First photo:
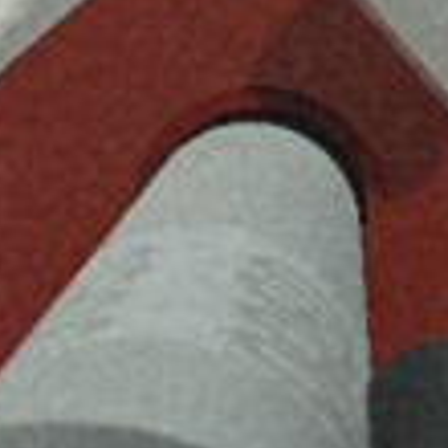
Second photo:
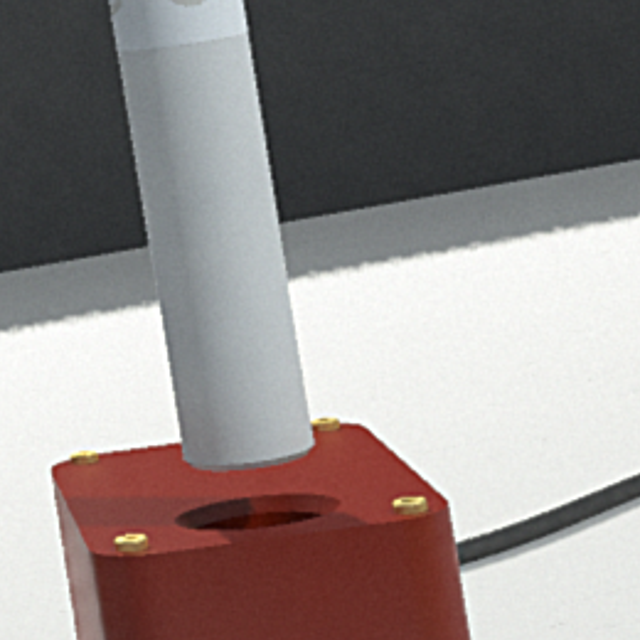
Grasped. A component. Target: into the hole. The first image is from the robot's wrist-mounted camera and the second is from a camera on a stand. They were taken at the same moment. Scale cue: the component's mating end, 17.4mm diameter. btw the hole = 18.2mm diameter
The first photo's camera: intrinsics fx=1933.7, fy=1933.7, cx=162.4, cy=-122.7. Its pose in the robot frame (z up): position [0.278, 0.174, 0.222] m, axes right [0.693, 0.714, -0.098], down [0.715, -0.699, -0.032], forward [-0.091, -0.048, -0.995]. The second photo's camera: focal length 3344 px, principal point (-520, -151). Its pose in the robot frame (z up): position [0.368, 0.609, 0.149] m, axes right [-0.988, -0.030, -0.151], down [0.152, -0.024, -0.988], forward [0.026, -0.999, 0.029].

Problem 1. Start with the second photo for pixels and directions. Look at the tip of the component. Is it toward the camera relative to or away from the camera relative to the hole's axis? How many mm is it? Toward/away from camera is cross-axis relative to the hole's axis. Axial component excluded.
away, 0.3 mm

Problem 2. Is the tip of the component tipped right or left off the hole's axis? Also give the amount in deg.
0°
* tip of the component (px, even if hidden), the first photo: (251, 230)
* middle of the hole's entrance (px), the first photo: (259, 217)
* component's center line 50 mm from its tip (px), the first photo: (210, 365)
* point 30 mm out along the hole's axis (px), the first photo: (239, 278)
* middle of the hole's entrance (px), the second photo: (257, 511)
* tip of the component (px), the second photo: (249, 457)
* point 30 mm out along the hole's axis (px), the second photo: (222, 291)
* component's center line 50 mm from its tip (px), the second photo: (190, 91)
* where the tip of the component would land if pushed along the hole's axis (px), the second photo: (258, 511)
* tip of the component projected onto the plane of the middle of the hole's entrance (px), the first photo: (256, 217)
